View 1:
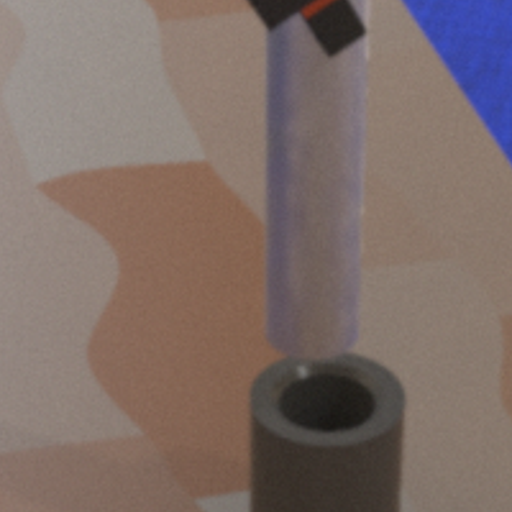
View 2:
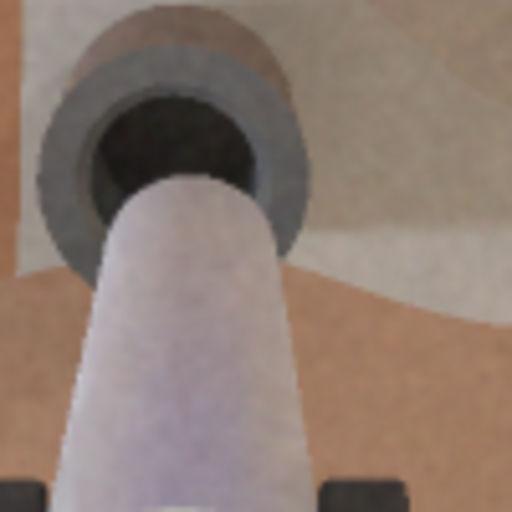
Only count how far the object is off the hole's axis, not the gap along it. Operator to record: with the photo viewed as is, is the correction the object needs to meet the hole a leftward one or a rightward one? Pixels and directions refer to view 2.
Leftward
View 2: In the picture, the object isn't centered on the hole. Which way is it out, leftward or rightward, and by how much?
Rightward, 2.7 mm
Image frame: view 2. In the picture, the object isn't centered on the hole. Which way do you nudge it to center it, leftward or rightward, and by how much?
Leftward, 2.7 mm
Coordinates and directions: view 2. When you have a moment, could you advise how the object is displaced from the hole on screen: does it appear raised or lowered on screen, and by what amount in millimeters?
Lowered, 5.4 mm
